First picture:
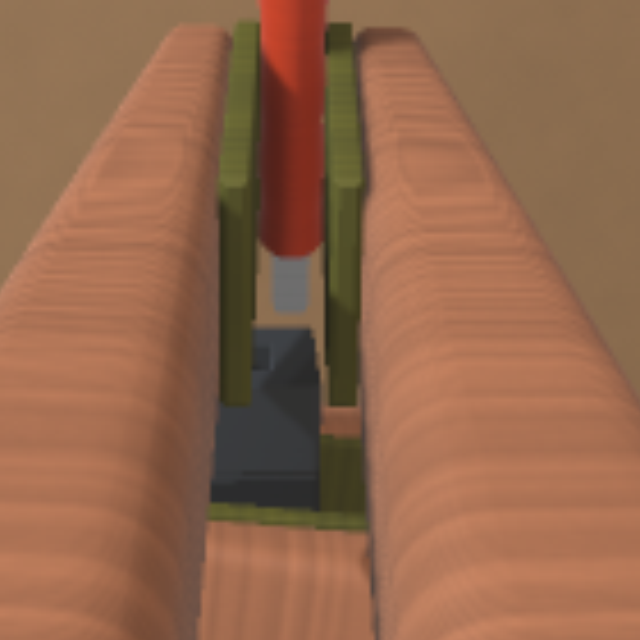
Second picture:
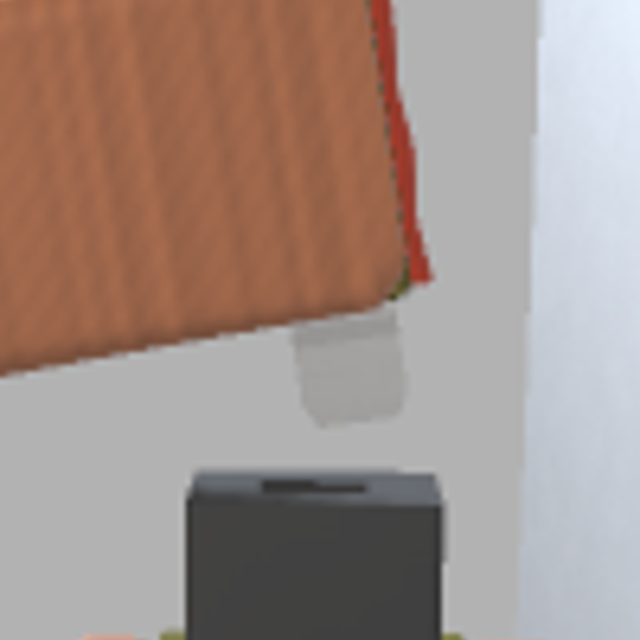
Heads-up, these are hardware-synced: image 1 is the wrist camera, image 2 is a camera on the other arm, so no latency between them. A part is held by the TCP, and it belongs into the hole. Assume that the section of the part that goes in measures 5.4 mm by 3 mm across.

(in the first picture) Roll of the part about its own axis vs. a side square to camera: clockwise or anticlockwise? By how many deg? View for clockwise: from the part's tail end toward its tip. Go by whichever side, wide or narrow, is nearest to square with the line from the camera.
Unclear from this view: somewhere between 12° clockwise and 22° anticlockwise. I'd look again from closer, or from another side.
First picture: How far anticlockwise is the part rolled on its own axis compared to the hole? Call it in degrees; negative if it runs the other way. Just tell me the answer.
-1
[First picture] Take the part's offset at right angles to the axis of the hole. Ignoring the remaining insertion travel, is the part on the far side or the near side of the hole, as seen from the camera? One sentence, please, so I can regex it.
It is on the far side.
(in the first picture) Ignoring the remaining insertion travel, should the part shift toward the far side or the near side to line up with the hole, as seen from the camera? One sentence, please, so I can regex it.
It should shift toward the near side.
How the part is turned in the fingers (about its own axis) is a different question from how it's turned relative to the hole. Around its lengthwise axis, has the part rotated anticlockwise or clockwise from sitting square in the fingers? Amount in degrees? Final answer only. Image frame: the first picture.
2° anticlockwise
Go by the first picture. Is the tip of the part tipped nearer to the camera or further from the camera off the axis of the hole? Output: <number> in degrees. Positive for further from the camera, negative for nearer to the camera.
+9
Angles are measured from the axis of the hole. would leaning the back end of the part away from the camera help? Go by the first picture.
yes
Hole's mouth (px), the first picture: [252, 356]
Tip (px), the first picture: [289, 300]
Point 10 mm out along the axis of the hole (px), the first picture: [251, 244]
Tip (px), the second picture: [358, 419]
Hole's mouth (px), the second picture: [315, 486]
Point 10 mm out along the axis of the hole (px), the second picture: [317, 300]
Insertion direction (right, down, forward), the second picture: [-0.01, 0.95, 0.32]
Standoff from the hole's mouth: 4.1 mm
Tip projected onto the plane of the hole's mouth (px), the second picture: [357, 497]
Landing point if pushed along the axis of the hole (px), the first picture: [289, 345]
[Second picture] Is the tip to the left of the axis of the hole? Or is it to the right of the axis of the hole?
Right
